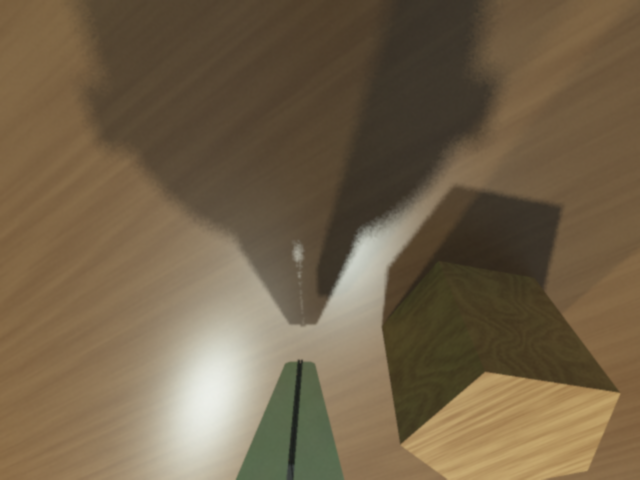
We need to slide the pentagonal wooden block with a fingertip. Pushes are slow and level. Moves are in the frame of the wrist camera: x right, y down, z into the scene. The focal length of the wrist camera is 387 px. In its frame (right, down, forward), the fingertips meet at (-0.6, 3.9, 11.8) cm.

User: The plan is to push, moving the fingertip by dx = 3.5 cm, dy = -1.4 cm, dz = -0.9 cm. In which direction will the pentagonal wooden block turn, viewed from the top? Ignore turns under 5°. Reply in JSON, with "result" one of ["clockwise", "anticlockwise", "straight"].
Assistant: {"result": "clockwise"}

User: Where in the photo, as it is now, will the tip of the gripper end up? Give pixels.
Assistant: (424, 331)

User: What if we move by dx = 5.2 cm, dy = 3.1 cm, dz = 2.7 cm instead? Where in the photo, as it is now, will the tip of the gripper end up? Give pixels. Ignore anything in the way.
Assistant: (444, 428)
